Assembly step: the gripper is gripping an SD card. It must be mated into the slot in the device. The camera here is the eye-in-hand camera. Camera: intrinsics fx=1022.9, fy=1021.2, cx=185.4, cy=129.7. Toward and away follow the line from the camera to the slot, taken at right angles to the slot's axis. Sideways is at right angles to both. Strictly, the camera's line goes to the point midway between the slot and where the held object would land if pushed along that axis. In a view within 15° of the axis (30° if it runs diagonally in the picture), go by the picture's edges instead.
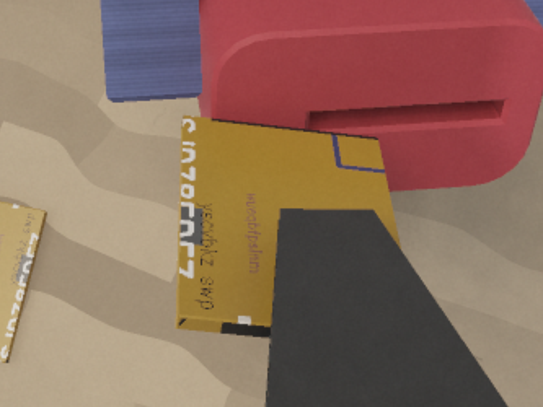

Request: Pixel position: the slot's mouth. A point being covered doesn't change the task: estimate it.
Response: (407, 118)

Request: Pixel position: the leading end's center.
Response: (279, 131)

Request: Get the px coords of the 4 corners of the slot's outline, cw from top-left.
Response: (310, 114), (506, 102), (502, 121), (308, 133)

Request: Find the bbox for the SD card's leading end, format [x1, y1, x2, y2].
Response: [181, 113, 377, 149]

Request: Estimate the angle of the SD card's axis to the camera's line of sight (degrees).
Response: 39

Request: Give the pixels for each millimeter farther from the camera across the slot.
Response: 6.0

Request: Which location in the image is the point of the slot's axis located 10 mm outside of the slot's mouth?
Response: (430, 169)

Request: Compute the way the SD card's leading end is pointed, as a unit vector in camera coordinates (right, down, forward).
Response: [0.01, -0.62, 0.78]

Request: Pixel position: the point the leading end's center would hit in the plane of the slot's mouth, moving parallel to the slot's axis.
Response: (277, 124)

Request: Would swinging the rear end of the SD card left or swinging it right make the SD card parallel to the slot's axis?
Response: Right

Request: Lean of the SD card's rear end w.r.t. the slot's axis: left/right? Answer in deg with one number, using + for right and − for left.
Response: -6

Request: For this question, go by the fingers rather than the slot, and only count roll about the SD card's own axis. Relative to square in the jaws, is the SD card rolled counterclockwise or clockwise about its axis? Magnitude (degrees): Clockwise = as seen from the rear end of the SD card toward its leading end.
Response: 8 degrees clockwise

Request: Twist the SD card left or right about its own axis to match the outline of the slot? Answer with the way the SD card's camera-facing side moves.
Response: Left

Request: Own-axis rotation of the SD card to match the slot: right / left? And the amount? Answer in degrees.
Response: 8 degrees left

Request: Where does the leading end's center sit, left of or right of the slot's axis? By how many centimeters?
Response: 1.53 cm left

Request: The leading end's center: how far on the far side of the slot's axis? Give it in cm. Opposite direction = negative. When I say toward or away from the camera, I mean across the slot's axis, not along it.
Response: -0.61

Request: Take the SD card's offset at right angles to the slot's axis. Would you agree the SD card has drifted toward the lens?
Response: Yes
